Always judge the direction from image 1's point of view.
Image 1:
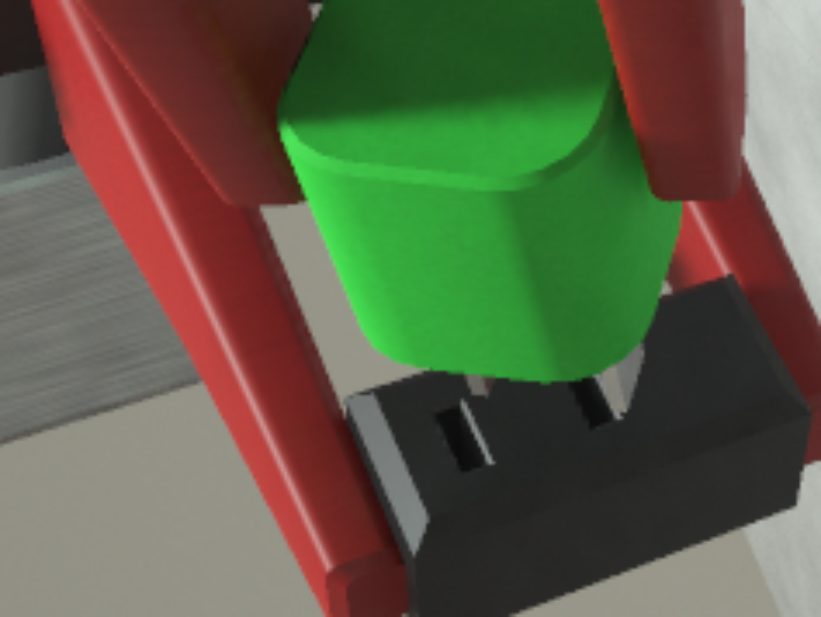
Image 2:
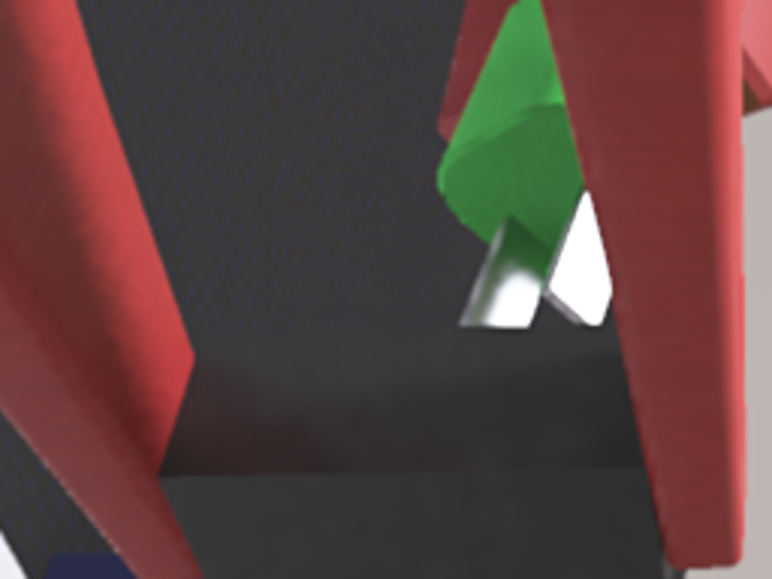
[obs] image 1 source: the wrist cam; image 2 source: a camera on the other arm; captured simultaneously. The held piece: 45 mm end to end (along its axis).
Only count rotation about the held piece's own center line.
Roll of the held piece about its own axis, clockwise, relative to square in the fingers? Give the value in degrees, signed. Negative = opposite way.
9
